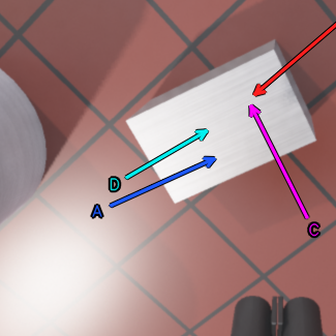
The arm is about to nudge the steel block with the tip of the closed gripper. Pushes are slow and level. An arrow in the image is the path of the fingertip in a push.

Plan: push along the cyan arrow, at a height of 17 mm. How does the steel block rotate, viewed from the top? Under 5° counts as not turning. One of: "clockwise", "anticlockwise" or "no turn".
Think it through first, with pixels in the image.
The push goes from [126, 177] to [206, 131].
In the image, it goes mostly right.
The center of mass is at [226, 118].
The push's line passes through the center of mass.
Pushing right, through the center of mass, slides it with almost no turn.
Answer: no turn
